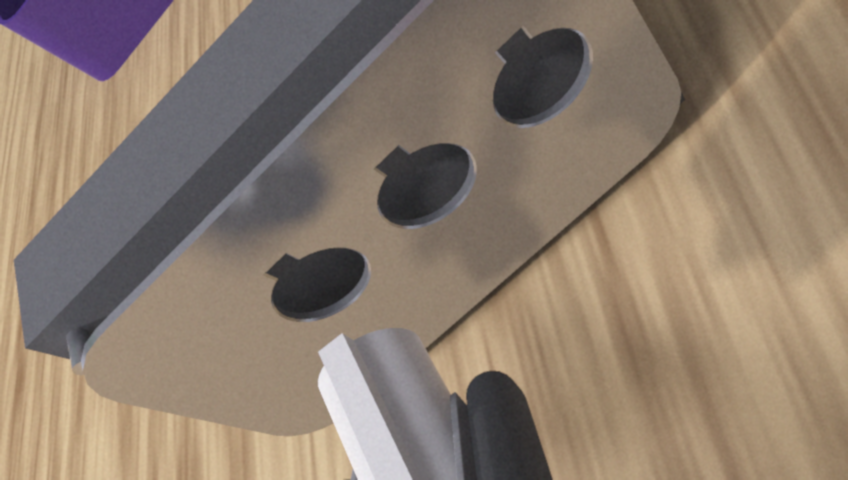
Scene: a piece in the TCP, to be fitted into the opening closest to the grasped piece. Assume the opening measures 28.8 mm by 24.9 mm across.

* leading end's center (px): (371,365)
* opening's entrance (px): (322,286)
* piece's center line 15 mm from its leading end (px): (398,421)
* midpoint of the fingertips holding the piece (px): (424,453)
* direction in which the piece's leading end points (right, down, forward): [-0.42, -0.67, 0.61]
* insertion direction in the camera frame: [-0.42, -0.67, 0.61]
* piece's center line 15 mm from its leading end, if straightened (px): (398,421)
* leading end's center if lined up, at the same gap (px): (366,378)
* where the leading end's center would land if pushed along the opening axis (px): (325,273)

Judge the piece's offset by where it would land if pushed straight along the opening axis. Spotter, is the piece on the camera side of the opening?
Yes

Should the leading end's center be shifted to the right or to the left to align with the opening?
left

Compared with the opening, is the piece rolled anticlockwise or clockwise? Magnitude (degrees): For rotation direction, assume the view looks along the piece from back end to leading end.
6.8 degrees clockwise
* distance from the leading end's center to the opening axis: 5 mm
